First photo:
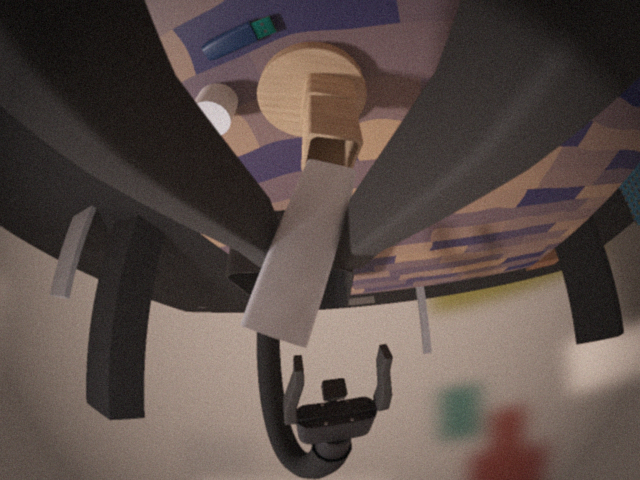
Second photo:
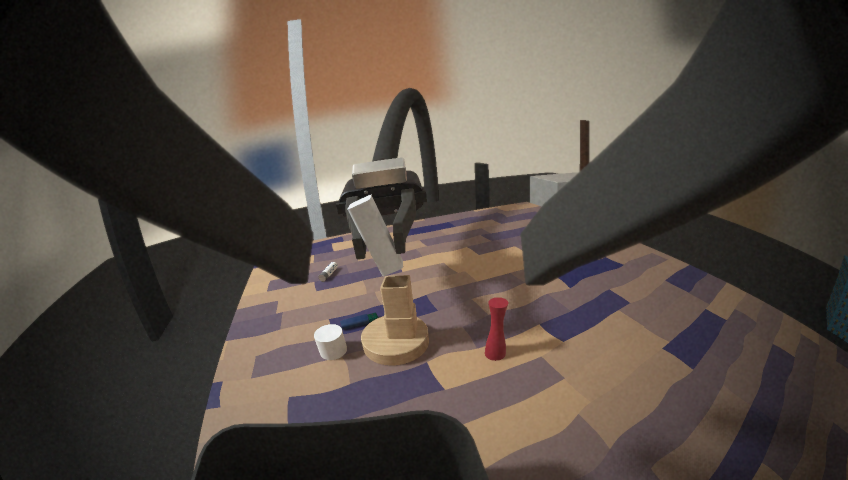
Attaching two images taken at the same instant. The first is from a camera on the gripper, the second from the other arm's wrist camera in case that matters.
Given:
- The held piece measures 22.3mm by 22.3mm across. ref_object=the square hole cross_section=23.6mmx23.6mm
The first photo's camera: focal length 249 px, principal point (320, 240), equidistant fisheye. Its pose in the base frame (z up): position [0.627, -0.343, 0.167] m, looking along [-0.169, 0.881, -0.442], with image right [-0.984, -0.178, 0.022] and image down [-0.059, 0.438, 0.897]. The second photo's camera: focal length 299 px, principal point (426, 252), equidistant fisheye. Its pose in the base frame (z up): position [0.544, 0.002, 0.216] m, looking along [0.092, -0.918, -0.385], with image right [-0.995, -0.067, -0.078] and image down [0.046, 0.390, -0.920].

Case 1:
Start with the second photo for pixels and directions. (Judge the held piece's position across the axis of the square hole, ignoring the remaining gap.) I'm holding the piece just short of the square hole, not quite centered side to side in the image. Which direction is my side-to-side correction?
Rightward.

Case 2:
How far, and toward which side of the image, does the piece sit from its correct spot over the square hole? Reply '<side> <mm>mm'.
left 1.0mm
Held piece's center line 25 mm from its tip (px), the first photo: (314, 225)

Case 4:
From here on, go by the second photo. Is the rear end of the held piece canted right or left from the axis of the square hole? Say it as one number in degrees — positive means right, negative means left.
-18

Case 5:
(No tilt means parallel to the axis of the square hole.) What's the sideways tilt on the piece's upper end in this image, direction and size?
Left, 18°
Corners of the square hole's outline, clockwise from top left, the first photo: (311, 135), (360, 142), (347, 174), (304, 169)
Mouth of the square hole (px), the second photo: (395, 281)
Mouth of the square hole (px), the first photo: (330, 156)
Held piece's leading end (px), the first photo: (330, 179)
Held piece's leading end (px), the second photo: (392, 267)
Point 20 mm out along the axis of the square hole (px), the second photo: (393, 263)
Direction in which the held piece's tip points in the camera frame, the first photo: [0.28, -0.86, 0.41]
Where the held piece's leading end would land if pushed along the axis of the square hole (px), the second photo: (394, 281)
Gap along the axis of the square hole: 15.7 mm
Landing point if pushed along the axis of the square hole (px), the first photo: (328, 156)
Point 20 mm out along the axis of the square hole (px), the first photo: (333, 187)
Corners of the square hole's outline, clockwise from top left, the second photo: (386, 276), (408, 275), (405, 287), (381, 287)

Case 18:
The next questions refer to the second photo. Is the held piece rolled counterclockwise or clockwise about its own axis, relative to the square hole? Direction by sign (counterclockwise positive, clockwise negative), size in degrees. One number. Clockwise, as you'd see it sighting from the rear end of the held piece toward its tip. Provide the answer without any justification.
10

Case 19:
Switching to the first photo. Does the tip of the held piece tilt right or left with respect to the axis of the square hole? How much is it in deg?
Right, 18 deg

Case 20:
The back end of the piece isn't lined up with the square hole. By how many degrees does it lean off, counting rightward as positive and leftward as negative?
-18°
